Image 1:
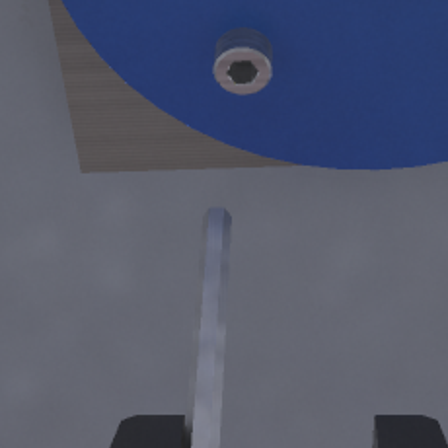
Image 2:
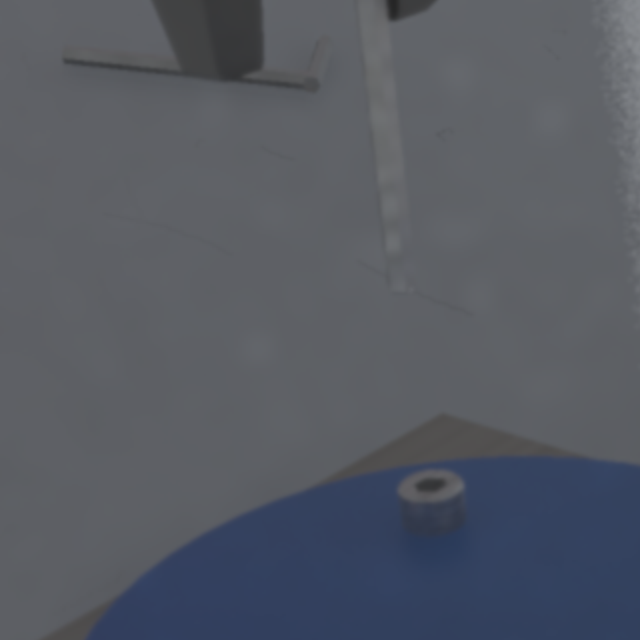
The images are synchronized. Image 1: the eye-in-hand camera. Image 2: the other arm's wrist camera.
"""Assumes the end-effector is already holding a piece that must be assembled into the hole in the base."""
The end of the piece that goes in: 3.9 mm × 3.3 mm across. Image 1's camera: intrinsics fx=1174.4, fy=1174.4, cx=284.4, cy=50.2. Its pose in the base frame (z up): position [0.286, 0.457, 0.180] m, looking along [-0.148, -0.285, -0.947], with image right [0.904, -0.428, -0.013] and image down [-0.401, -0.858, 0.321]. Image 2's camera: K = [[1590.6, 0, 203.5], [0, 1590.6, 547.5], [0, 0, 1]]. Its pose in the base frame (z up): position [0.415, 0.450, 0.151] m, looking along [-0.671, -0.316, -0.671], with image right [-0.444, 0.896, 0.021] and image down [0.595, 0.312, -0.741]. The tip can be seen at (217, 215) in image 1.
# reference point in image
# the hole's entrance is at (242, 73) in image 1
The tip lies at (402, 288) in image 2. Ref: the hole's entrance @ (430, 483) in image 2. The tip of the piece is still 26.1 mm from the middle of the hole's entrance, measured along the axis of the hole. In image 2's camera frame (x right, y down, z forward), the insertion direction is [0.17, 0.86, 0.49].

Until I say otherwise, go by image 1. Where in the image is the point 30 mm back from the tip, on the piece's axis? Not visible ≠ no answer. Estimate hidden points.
(204, 400)
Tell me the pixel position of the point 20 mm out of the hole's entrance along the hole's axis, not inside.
(238, 160)
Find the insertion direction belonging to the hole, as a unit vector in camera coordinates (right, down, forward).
[0.00, -0.58, 0.82]
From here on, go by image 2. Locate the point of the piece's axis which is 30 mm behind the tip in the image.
(376, 54)
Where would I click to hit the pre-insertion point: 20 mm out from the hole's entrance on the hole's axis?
(415, 346)
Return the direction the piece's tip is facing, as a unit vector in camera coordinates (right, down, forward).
[0.17, 0.86, 0.49]
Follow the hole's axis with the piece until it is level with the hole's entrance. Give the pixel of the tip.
(422, 467)
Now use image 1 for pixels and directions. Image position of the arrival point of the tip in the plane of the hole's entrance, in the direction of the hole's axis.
(225, 95)
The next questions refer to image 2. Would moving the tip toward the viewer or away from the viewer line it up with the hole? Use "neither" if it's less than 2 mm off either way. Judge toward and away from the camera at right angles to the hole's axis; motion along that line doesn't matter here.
toward
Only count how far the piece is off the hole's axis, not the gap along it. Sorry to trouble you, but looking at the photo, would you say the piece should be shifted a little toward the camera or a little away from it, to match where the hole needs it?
toward
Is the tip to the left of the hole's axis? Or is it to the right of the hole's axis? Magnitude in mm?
left, 0.8 mm
